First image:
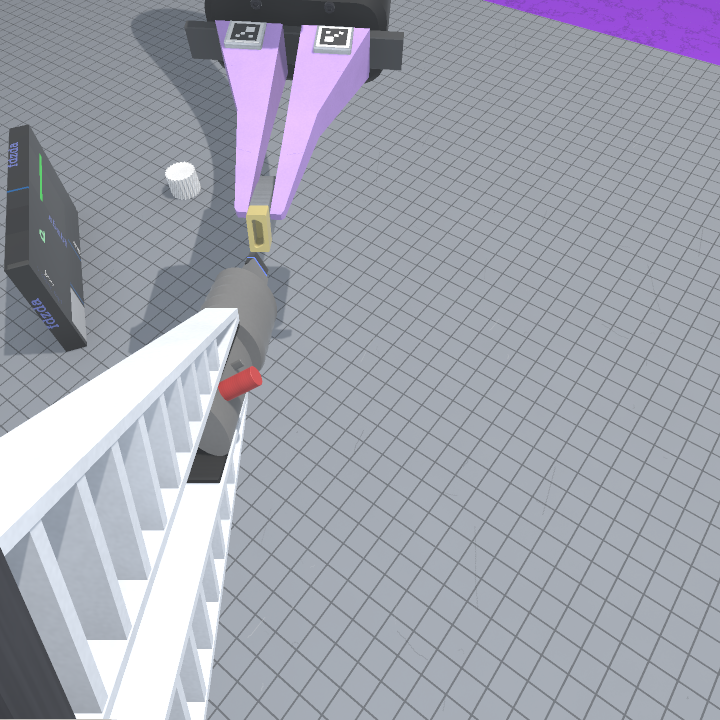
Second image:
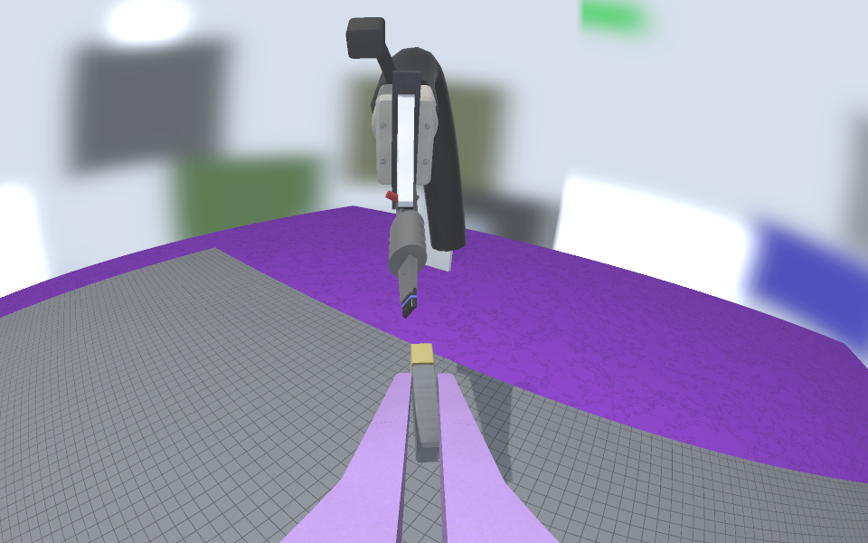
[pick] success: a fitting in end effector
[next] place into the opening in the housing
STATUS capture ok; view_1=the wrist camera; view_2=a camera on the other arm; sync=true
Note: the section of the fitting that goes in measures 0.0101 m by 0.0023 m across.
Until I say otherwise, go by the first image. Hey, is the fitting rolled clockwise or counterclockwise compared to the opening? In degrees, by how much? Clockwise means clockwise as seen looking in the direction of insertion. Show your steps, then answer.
Across its leading end, its midline runs from (252,251) to (267,272)
Matched to the opening, that would run from (259,249) to (261,274)
So it's rolled about 29° counterclockwise
Answer: Counterclockwise, 29°

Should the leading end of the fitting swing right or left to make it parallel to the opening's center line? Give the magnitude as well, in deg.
Left, 3°

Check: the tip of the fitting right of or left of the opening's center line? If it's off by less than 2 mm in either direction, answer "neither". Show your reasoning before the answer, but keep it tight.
Leading end at (260,262), opening at (257,233)
Gap along the axis ≈ 23.6 mm
Pushed straight in, it lands at (267,231)
Its miss has a component of 8.7 px right
Scale that way ≈ 2.66 px/mm
Offset = 8.7 / 2.66 = 3.3 mm
Answer: Right

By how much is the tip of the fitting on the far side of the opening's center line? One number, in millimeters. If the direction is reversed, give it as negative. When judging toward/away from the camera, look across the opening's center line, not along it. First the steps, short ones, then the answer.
The first image: leading end at (260,262), opening at (257,233)
The second image: leading end at (408,312), opening at (420,356)
Let g be the gap along the axis, d the offset away from the first image's camera, and s the offset to the right in the first image
s ≈ 3.3 mm
In the first image it looks 9.3 mm out along the axis: 0.47 g + 0.88 d - 0.01 s = 9.3
In the second image it looks 19.2 mm out along the axis: 0.79 g - 0.6 d - 0.14 s = 19.2
Solving: g = 23.4 mm, d = -1.9 mm
Answer: -1.9

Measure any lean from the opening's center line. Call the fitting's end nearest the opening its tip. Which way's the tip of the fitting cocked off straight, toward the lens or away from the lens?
Away
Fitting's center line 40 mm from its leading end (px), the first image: (241,313)
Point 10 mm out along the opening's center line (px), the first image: (254,246)
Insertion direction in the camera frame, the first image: [-0.01, -0.62, 0.78]
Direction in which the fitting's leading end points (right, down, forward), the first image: [0.00, -0.52, 0.86]
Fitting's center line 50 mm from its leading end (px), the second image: (407,238)
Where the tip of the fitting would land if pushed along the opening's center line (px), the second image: (411,355)

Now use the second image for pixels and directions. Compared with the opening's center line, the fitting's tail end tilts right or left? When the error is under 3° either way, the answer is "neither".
neither

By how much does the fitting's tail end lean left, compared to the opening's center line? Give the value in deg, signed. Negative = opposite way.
-1
